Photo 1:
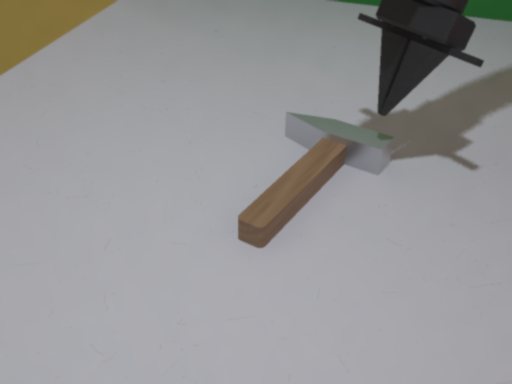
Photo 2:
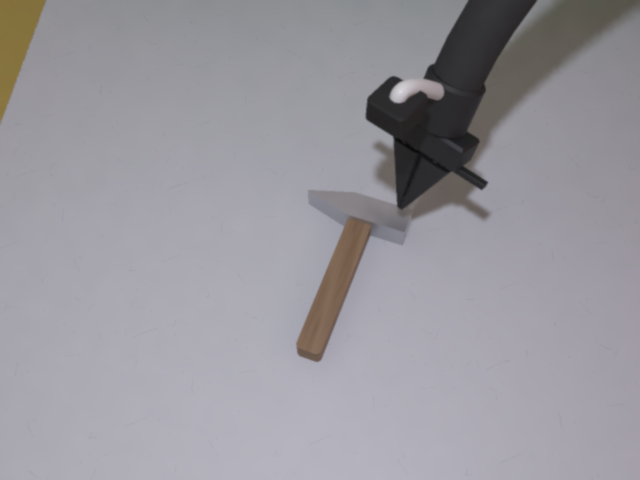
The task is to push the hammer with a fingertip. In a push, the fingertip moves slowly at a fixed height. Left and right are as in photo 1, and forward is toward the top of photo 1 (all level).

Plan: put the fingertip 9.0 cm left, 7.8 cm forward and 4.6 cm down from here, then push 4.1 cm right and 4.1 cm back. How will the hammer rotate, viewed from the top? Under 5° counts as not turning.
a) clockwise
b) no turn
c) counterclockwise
c
